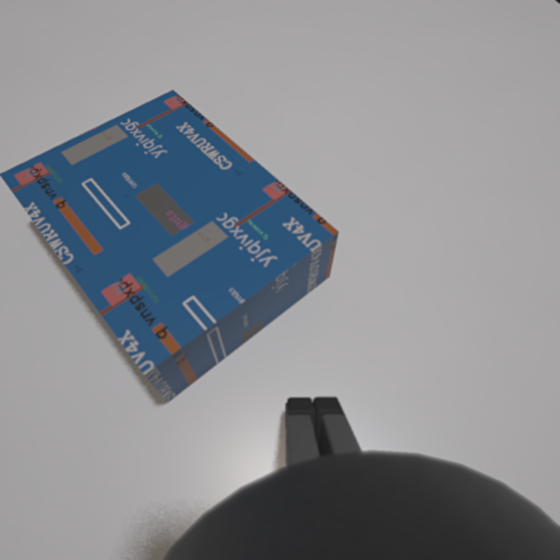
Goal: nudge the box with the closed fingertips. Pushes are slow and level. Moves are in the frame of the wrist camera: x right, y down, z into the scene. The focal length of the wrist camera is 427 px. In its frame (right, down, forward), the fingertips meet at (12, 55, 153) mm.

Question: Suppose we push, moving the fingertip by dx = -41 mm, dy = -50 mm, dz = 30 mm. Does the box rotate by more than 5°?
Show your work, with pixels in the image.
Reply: The push goes from (312, 432) to (211, 290).
In the image, it goes mostly up.
The center of mass is at (170, 227). Projected to the push's height, it's at (174, 237).
The push's line passes through the center of mass.
Pushing up, through the center of mass, slides it with almost no turn.
Answer: No.
